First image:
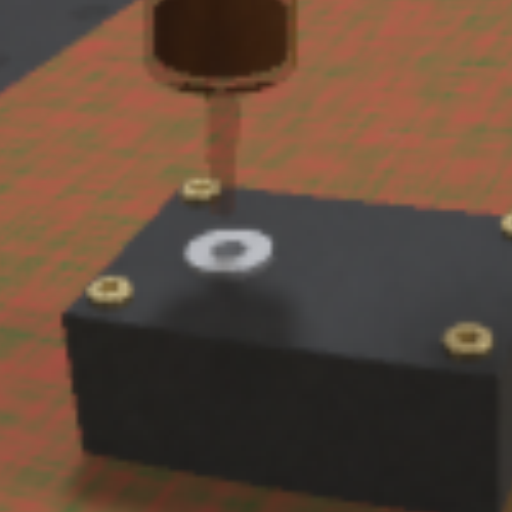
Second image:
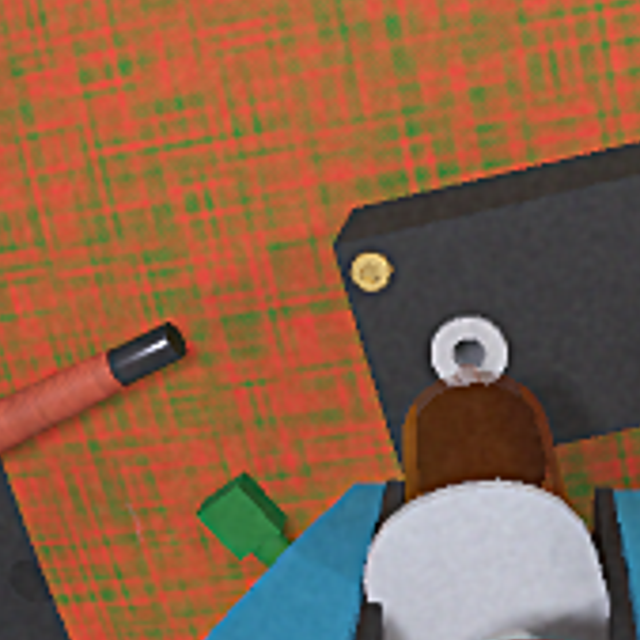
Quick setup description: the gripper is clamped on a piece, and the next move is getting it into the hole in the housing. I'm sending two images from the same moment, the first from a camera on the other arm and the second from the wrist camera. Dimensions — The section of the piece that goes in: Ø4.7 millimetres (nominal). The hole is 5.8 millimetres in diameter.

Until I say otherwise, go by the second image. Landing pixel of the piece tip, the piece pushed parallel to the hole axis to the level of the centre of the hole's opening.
(469, 357)
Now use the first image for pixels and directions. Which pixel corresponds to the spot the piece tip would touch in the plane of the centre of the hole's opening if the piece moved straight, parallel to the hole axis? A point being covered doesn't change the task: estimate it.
(226, 251)
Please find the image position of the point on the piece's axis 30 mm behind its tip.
(221, 25)
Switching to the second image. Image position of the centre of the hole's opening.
(469, 354)
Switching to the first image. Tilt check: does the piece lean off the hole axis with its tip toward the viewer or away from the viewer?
away
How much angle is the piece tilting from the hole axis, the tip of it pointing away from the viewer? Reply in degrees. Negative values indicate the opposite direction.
+3
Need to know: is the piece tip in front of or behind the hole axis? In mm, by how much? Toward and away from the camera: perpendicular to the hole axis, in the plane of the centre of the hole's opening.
in front, 0.4 mm
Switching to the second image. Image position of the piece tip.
(467, 373)
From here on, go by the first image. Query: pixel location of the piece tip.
(223, 210)
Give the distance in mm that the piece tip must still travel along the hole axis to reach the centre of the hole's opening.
7.0 mm
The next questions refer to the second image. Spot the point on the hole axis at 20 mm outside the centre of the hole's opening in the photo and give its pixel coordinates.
(464, 402)
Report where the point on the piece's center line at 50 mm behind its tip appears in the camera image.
(488, 527)
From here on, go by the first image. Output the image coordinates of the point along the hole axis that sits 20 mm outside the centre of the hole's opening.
(218, 129)
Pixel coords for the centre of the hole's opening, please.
(229, 249)
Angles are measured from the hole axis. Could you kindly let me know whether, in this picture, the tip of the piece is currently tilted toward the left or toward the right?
The tip is tilted toward the left.
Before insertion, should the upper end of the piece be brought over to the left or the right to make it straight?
left
